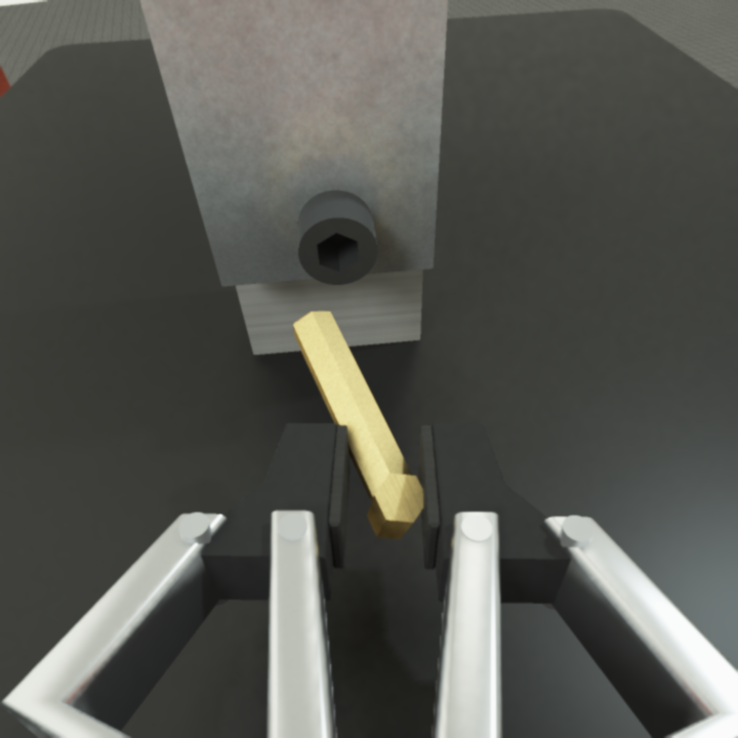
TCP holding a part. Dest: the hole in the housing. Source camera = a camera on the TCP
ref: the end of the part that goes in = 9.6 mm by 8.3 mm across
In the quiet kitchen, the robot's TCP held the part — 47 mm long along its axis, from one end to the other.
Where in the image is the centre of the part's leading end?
(311, 321)

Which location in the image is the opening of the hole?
(338, 253)

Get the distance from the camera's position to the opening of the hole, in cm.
12.6 cm

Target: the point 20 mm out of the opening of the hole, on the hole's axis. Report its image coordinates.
(343, 311)

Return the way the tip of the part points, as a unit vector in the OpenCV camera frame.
[-0.42, -0.83, 0.36]

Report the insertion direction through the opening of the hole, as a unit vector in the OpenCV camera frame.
[-0.09, -0.72, 0.69]

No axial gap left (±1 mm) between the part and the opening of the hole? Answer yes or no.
No

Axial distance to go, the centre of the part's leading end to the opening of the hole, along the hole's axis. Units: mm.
13.5 mm

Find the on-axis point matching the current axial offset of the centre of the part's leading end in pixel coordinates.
(341, 290)

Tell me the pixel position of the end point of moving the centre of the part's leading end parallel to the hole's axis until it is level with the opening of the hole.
(310, 283)

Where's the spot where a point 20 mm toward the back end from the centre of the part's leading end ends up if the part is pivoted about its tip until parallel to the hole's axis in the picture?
(312, 391)

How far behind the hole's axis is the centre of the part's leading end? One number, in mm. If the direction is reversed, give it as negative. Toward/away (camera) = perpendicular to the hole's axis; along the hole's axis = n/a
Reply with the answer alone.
+7.9

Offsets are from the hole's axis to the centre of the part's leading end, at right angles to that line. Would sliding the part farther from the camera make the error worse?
Yes

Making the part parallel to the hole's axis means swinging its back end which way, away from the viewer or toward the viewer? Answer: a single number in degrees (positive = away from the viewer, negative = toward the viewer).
-20

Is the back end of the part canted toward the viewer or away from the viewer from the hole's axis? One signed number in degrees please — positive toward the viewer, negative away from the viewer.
-20

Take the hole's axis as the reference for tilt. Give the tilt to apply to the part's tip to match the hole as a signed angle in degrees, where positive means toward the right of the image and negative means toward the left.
+20°

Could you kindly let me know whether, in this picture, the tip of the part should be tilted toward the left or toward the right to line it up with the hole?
The tip should be tilted toward the right.
